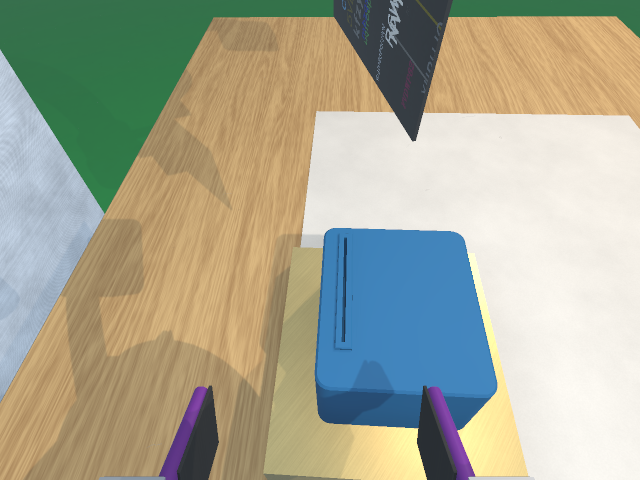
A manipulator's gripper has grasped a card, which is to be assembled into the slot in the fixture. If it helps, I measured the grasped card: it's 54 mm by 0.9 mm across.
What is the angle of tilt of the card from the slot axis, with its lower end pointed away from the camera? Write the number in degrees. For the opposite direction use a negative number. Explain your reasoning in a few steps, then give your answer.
Lower end at (369, 71)
10 mm back along its center line: (373, 36)
If it were straight, that would be at (372, 32)
The difference has a component of 3.3 px toward the camera
At about 1.74 px/mm, that's 3.3 / 1.74 = 1.9 mm
Its rear end leans asin(1.9 / 10) = 11° that way, so its lower end points away from the camera
So: +11

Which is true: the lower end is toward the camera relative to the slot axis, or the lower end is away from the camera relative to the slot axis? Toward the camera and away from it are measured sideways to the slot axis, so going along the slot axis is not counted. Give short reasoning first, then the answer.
Lower end at (369, 71), slot at (344, 284)
Gap along the axis ≈ 93.4 mm
Pushed straight in, it lands at (354, 271)
Its miss has a component of 13.3 px away from the camera
Scale that way ≈ 1.85 px/mm
Offset = 13.3 / 1.85 = 7.2 mm
So: away

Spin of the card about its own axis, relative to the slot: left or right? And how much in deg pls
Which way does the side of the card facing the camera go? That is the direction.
23° right
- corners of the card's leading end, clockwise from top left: (334, 18), (337, 18), (413, 137), (409, 138)
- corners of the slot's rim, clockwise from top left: (344, 238), (347, 238), (345, 339), (341, 339)
